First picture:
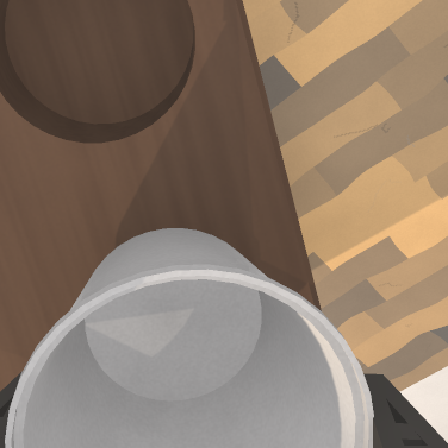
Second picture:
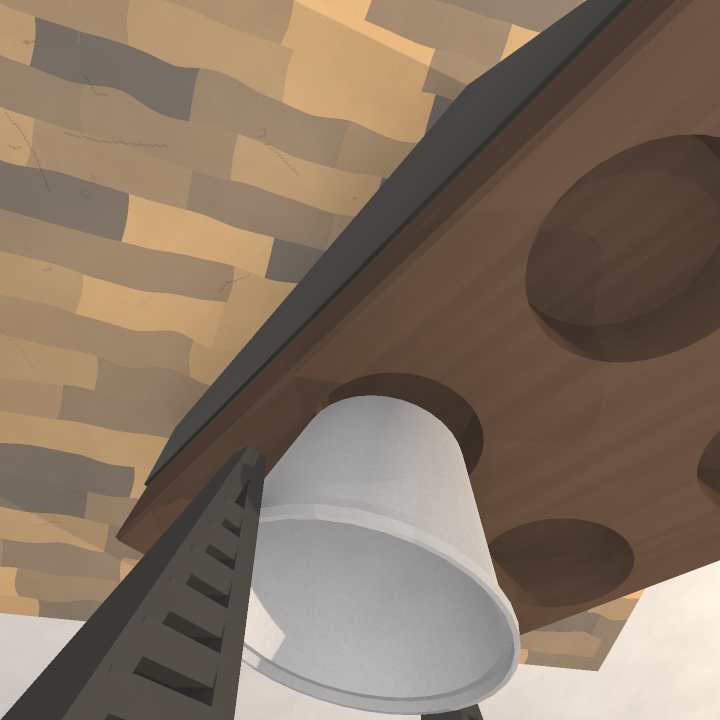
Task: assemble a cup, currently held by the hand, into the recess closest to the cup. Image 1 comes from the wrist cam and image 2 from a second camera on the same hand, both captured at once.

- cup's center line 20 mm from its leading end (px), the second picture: (367, 525)

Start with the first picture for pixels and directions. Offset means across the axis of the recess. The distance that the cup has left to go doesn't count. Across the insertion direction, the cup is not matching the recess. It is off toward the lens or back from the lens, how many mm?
Toward the lens, 4.4 mm.

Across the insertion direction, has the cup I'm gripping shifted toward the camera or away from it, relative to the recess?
It has shifted toward the camera.
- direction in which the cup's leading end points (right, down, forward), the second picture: [0.19, -0.50, 0.84]
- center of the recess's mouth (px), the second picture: (394, 443)

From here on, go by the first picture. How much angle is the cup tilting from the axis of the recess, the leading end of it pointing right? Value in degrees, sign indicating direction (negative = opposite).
-4

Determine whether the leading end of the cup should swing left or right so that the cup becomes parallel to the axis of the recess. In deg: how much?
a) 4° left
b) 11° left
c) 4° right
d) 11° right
c
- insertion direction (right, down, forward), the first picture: [0.02, -0.20, 0.98]
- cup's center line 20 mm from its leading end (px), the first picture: (180, 365)
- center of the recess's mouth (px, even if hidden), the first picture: (175, 324)
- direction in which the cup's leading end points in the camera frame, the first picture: [-0.05, -0.14, 0.99]

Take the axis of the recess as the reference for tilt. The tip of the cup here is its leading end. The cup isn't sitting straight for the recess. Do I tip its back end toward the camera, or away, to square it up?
Away
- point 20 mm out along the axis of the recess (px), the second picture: (392, 505)
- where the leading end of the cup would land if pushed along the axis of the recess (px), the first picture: (173, 307)
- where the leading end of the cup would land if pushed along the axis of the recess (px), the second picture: (381, 450)
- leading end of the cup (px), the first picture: (173, 316)
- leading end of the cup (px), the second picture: (380, 462)

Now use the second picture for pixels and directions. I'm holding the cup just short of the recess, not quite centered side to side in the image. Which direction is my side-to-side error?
Leftward.

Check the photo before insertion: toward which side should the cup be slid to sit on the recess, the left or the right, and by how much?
The right, 3.5 mm
